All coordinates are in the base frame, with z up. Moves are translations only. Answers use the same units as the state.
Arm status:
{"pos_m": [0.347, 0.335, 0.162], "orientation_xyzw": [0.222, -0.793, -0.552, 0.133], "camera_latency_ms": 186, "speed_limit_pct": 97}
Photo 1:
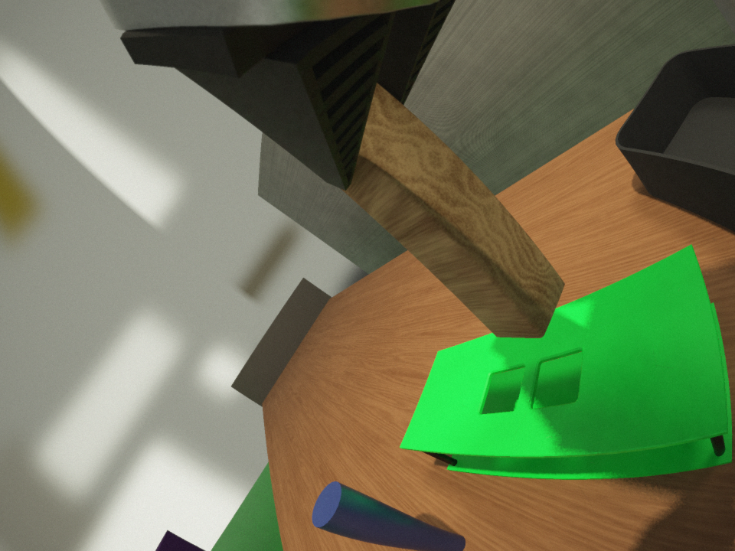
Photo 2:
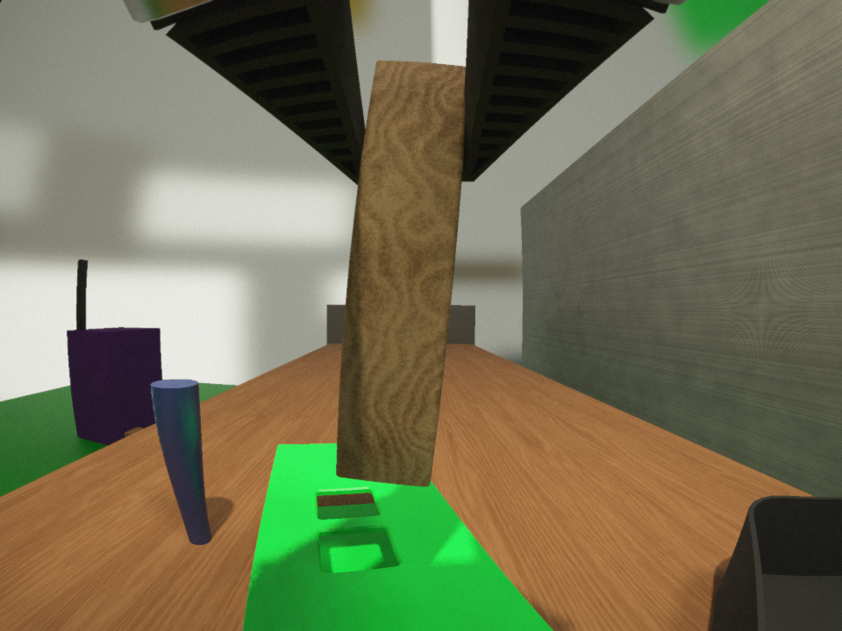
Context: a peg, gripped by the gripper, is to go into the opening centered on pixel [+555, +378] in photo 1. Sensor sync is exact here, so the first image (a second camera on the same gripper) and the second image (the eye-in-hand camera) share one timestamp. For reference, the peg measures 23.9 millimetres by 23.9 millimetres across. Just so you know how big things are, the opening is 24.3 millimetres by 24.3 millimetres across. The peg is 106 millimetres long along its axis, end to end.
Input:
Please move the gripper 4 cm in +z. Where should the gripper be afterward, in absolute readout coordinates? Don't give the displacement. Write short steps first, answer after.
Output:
Now at [0.347, 0.335, 0.162]
Move by [0.000, 0.000, 0.040]
x: 0.347 + 0.000 = 0.347
y: 0.335 + 0.000 = 0.335
z: 0.162 + 0.040 = 0.202
So: [0.347, 0.335, 0.202]
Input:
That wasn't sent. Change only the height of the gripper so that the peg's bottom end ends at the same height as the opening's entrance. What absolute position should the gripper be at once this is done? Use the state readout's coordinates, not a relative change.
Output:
[0.347, 0.335, 0.126]
